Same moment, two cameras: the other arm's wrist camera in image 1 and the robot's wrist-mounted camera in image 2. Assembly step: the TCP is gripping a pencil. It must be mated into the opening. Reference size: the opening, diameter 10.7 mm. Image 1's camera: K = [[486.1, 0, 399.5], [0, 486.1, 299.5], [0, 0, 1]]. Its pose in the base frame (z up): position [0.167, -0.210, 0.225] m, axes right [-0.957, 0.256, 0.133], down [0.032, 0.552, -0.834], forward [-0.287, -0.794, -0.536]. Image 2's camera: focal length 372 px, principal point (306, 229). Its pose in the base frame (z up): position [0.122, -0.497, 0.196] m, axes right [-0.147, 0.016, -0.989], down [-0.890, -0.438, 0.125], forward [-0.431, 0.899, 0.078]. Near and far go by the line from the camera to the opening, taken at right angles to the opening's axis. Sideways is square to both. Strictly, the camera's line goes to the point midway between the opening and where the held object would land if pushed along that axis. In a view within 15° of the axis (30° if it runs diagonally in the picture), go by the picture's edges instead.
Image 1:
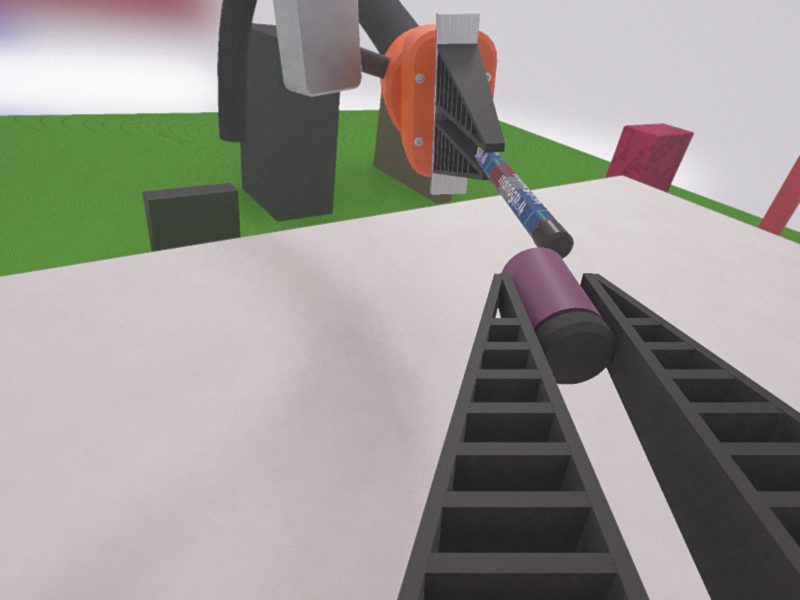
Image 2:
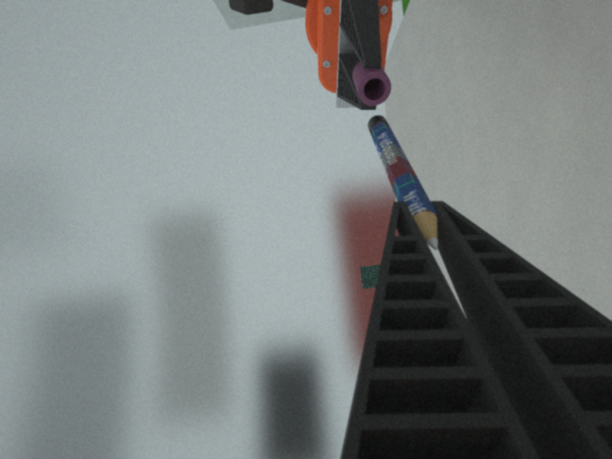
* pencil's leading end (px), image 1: (558, 248)
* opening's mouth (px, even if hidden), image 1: (532, 275)
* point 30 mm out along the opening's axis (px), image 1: (504, 224)
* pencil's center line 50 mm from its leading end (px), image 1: (508, 184)
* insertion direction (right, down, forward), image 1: [0.06, 0.56, -0.82]
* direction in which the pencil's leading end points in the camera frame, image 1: [0.10, 0.55, -0.83]
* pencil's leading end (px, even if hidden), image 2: (376, 123)
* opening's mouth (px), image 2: (374, 89)
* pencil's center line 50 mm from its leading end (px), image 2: (399, 170)
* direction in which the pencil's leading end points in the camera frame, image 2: [-0.01, -0.58, 0.82]
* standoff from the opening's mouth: 14.4 mm
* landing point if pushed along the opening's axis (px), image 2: (372, 113)
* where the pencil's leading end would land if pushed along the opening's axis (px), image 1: (577, 275)

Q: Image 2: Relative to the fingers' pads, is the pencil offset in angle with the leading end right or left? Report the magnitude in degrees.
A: 0.0°

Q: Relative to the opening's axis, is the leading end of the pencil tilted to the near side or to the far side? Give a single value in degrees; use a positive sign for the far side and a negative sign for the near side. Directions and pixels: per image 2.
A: 1.5

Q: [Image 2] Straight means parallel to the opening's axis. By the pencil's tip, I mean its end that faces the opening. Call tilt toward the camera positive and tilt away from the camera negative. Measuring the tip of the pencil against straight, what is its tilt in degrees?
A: -1.5°

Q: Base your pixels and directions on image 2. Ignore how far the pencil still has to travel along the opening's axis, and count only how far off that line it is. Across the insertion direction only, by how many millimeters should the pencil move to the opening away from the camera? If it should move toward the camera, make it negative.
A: -10.6 mm

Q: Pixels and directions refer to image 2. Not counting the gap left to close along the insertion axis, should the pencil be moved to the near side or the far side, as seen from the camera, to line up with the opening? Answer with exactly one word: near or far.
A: near

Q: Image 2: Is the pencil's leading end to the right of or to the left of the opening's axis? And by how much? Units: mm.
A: left, 5.1 mm

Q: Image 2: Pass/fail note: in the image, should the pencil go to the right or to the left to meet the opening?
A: To the right

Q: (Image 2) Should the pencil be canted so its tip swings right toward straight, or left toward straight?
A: Right

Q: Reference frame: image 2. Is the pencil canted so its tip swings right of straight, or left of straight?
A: Left
